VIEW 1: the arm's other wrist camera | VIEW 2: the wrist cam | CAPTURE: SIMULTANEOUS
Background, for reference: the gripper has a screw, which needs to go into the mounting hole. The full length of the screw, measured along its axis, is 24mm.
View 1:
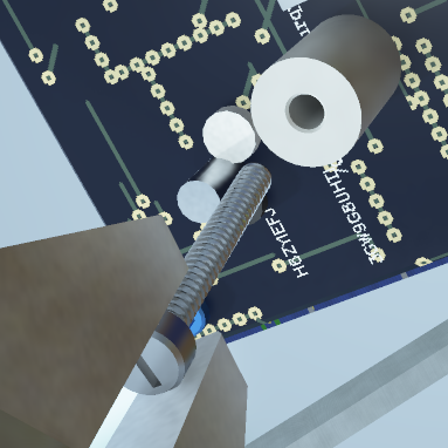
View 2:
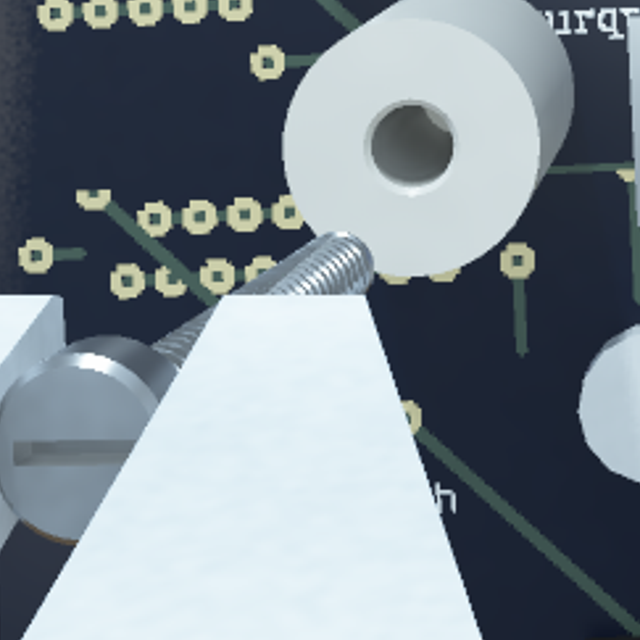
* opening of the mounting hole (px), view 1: (305, 112)
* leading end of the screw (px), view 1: (256, 176)
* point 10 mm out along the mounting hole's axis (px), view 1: (270, 150)
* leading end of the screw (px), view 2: (340, 267)
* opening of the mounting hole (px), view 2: (411, 147)
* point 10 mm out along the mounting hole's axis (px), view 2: (372, 188)
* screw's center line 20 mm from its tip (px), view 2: (133, 412)
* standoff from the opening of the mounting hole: 17 mm
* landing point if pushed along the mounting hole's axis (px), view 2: (412, 184)
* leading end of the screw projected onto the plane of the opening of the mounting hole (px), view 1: (319, 107)
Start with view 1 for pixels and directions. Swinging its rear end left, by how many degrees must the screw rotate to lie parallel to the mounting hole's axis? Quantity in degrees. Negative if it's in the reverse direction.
3
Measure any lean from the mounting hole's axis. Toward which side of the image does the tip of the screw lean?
Left
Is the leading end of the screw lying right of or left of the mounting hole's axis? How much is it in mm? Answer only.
right, 2 mm
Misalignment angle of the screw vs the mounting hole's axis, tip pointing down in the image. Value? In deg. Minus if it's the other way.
-7
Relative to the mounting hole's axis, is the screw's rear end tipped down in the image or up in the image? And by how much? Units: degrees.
down, 7 deg
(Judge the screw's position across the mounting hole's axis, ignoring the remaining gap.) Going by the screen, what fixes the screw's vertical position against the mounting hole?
Bring it lower
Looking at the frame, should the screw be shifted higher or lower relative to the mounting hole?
Lower
